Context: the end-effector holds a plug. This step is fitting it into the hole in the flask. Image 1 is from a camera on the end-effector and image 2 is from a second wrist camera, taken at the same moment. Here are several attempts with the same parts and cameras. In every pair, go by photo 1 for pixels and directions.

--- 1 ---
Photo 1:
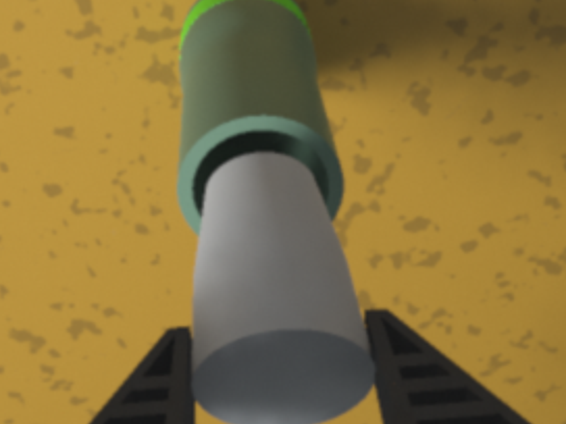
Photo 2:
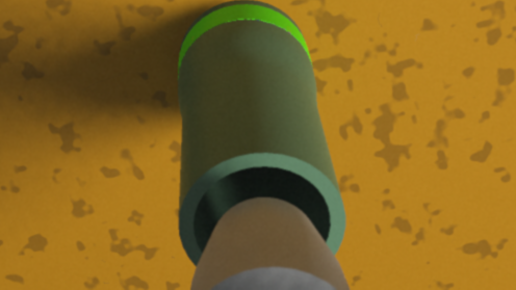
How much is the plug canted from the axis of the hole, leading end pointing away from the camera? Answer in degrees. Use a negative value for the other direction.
-15
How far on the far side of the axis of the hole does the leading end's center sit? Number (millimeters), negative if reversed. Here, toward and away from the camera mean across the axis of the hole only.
-3

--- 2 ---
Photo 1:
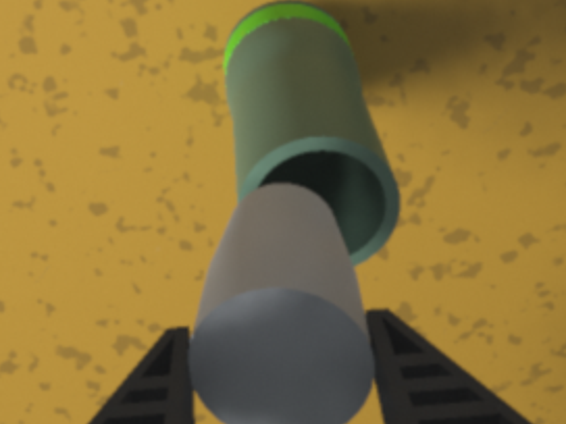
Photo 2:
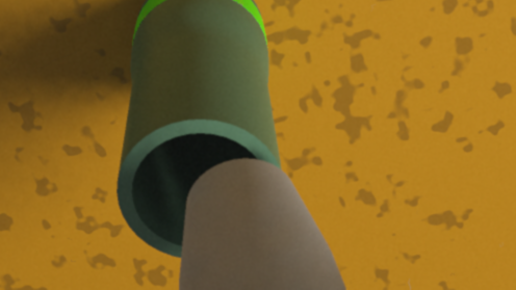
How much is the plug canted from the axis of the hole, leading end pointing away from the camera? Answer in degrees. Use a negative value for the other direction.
5

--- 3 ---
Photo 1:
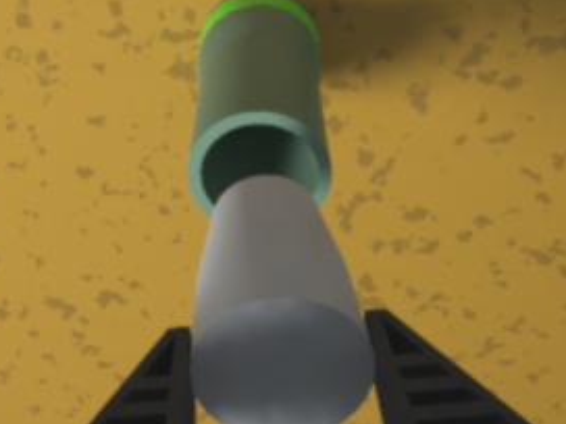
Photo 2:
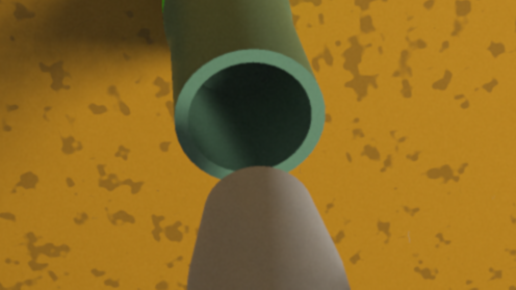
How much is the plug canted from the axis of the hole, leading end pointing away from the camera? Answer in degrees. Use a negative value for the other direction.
1
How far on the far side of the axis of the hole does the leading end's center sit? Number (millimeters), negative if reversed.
-6

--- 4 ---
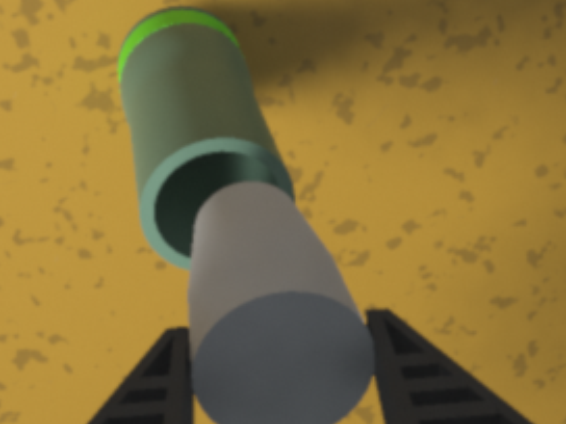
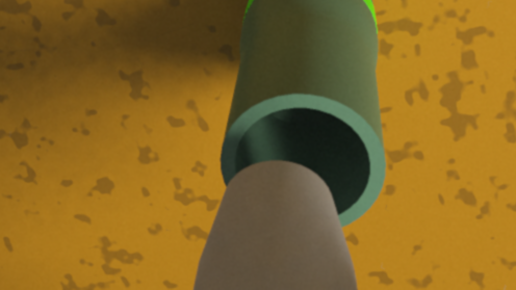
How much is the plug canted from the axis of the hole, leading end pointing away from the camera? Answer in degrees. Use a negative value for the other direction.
3
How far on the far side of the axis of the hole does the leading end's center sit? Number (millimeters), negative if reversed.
-1

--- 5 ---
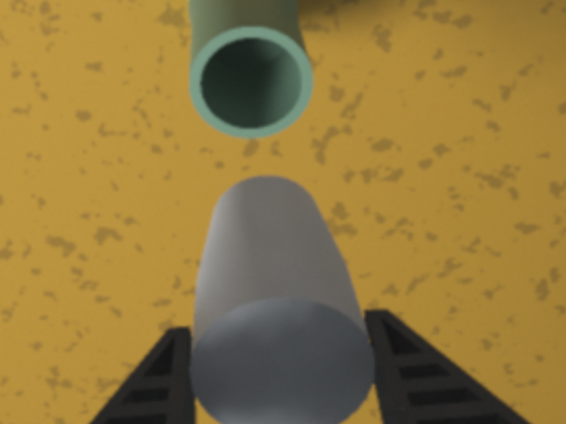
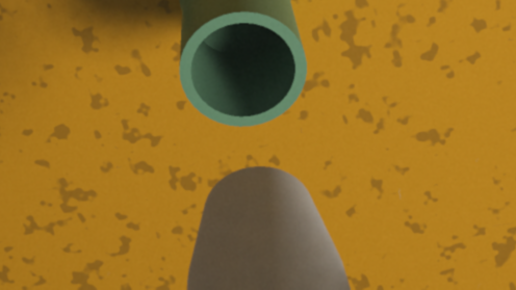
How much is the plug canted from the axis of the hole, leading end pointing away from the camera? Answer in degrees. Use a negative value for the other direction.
0
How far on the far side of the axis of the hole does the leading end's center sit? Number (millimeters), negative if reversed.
0

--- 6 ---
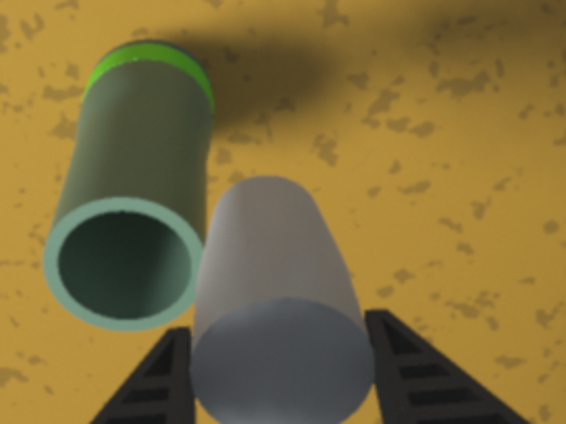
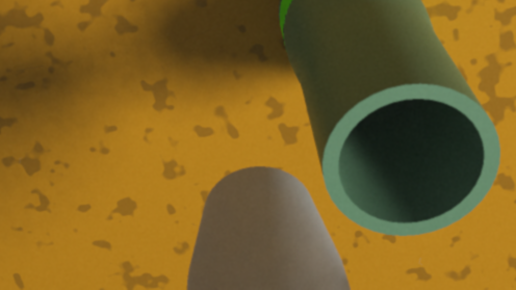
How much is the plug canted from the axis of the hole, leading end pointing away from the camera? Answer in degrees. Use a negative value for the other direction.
0
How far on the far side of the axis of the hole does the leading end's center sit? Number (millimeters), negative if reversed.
-12
